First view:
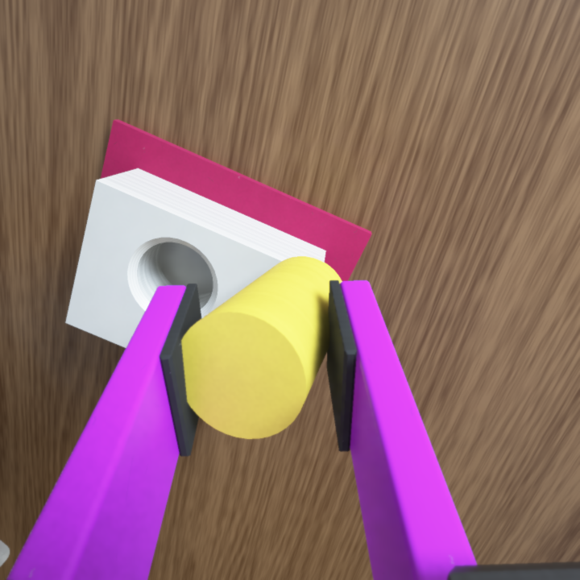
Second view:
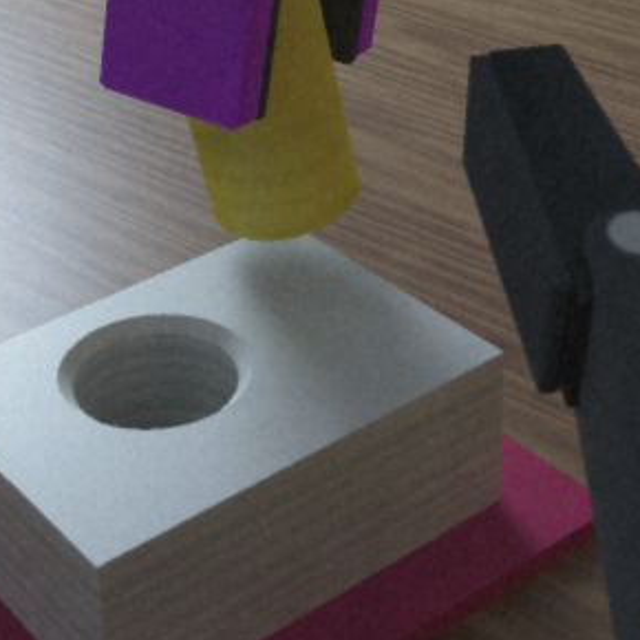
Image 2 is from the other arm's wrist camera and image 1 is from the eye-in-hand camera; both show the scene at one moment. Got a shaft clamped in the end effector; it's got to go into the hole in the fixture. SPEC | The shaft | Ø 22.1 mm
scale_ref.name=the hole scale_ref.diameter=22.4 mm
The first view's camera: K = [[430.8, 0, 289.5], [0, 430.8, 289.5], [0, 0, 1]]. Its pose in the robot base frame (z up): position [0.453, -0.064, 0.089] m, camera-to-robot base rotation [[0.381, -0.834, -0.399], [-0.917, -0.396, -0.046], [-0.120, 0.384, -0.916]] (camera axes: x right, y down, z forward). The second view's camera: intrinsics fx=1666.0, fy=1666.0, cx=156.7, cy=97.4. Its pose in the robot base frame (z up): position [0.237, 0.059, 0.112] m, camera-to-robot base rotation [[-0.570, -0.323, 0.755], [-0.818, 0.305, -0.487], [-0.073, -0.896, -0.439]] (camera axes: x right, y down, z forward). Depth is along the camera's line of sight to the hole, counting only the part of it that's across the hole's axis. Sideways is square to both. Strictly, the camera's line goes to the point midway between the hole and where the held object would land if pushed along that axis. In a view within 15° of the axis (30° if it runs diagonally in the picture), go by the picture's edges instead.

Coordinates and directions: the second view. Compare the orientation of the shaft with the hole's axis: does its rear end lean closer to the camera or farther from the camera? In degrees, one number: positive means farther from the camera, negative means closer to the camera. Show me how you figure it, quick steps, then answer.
Leading end at (286, 196)
10 mm back along its center line: (272, 140)
If it were straight, that would be at (284, 136)
The difference has a component of 1.9 px closer to the camera
At about 3.21 px/mm, that's 1.9 / 3.21 = 0.6 mm
Its rear end leans asin(0.6 / 10) = 3° that way, so its leading end points farther from the camera
So: -3

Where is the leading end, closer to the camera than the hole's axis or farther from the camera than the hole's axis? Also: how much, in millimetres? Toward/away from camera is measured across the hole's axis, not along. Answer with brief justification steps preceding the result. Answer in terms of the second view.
The second view: leading end at (286, 196), hole at (154, 368)
The first view: leading end at (303, 298), hole at (172, 282)
Let g be the gap along the axis, d the offset away from the second view's camera, and s the offset to the right in the second view
s ≈ 20.0 mm
In the second view it looks 23.3 mm out along the axis: 0.82 g + 0.58 d - 0.03 s = 23.3
In the first view it looks -19.5 mm out along the axis: 0.51 g - 0.84 d + 0.17 s = -19.5
Solving: g = 6.9 mm, d = 31.5 mm
So: farther, 31.5 mm

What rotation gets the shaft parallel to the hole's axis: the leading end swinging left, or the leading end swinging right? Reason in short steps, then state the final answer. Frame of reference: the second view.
Leading end at (286, 196)
10 mm back along its center line: (272, 140)
If it were straight, that would be at (284, 136)
The difference has a component of 12.0 px left
At about 6.9 px/mm, that's 12.0 / 6.9 = 1.7 mm
Its rear end leans asin(1.7 / 10) = 10° that way, so its leading end points right
So: left

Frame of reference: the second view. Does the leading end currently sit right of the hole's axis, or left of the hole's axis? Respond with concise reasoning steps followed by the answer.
Leading end at (286, 196), hole at (154, 368)
Gap along the axis ≈ 7.0 mm
Pushed straight in, it lands at (288, 237)
Its miss has a component of 141.6 px right
Scale that way ≈ 7.07 px/mm
Offset = 141.6 / 7.07 = 20.0 mm
So: right
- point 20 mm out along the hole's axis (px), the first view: (141, 313)
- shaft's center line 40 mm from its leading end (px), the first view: (248, 365)
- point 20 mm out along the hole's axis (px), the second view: (143, 239)
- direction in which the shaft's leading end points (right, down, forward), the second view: [0.25, 0.84, 0.48]
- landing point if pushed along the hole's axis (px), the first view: (305, 288)

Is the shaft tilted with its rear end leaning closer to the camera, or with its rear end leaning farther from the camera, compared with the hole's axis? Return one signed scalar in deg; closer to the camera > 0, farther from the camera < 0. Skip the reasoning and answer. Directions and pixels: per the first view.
+1
